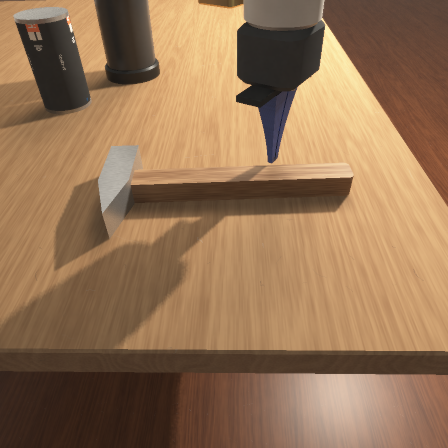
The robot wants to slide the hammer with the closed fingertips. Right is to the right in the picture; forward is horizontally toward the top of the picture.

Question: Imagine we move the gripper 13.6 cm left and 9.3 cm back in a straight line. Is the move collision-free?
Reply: No.
